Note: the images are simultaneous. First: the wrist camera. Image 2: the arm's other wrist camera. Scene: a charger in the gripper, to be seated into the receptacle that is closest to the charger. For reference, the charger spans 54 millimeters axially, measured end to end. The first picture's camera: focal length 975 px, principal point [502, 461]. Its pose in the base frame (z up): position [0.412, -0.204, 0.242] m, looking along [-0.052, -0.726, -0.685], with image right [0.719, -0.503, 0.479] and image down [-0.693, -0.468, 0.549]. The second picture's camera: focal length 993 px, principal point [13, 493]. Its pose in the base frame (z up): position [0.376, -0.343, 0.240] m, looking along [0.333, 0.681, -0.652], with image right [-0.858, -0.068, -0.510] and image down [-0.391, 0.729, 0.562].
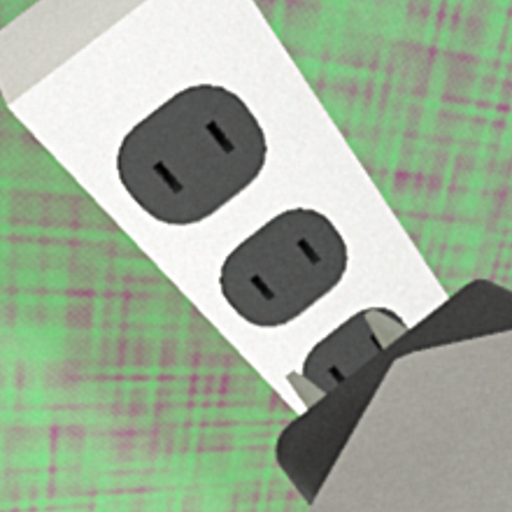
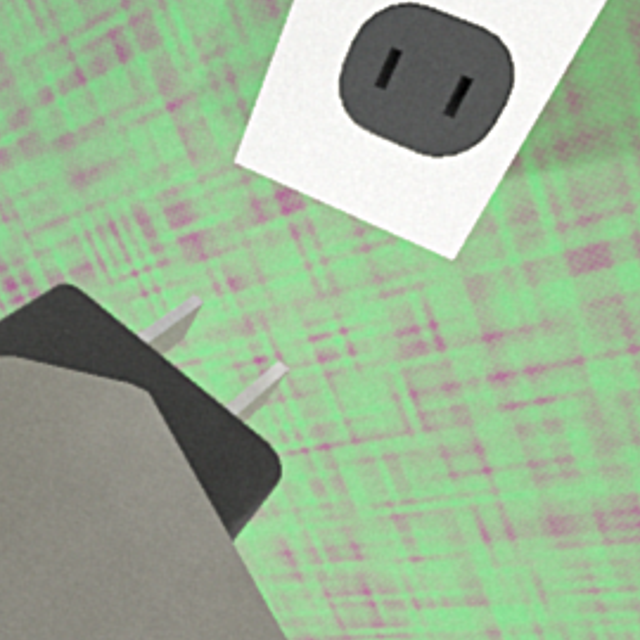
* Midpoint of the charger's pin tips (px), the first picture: [339, 359]
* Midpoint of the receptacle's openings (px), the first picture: [194, 157]
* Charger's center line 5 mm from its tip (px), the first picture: [358, 372]
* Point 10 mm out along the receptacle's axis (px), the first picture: [208, 175]
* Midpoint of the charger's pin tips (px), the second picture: [231, 348]
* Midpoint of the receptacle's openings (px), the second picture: [422, 82]
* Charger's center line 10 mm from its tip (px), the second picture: [184, 385]
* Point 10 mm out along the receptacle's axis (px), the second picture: [408, 100]
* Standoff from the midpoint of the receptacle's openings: 87.5 mm
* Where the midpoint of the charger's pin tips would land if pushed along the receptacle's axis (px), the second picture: [413, 116]
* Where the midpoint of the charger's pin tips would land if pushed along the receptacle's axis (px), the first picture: [170, 137]
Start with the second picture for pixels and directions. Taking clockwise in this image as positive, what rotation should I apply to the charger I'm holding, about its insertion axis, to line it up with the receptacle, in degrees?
-7°
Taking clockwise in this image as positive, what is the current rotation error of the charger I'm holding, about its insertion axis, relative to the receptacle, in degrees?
+7°
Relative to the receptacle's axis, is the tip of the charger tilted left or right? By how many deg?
Right, 10 degrees
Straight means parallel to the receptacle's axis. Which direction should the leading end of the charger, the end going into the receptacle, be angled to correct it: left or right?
left
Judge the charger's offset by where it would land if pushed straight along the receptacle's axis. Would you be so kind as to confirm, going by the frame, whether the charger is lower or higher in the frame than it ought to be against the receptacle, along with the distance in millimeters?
Lower, 5.8 mm
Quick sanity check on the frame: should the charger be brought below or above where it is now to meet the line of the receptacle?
Above
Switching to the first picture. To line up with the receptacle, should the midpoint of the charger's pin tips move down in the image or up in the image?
Down
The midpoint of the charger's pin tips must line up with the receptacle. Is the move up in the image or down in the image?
Down
